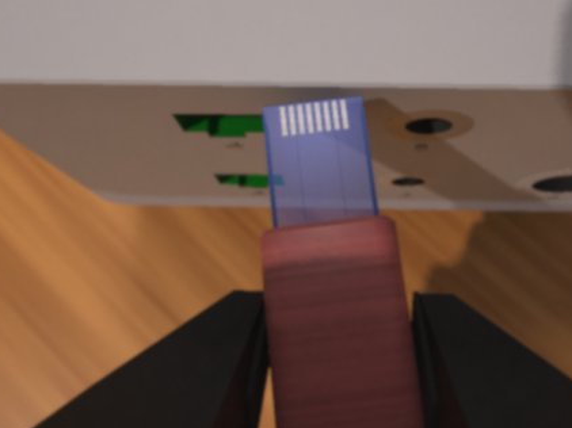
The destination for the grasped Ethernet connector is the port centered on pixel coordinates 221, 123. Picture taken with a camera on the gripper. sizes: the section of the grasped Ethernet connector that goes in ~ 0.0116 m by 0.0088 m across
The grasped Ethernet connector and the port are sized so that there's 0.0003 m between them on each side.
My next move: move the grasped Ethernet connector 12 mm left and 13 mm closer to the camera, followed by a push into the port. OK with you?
No. That move goes the wrong way. Swing the grasped Ethernet connector's tail end 7.8° left, pivoting on its tip. Move the grasped Ethernet connector 12 mm left and 13 mm farther from the camera. Then slide it straight in.
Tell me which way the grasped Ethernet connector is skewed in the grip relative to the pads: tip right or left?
left
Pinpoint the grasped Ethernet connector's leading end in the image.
(313, 110)
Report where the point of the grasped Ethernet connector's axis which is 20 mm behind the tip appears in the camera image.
(332, 276)
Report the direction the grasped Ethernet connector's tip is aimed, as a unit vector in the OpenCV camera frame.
[-0.12, -0.95, 0.28]
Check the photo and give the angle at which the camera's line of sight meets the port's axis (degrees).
69.7
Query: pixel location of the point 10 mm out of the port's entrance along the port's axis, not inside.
(216, 193)
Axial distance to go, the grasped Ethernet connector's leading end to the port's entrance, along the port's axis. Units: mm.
2 mm
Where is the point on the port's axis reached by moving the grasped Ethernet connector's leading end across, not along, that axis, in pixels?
(220, 139)
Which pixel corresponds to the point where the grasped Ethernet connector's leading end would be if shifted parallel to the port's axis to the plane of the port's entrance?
(313, 92)
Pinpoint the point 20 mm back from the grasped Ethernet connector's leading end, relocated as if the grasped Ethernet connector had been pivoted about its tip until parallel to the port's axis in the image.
(308, 277)
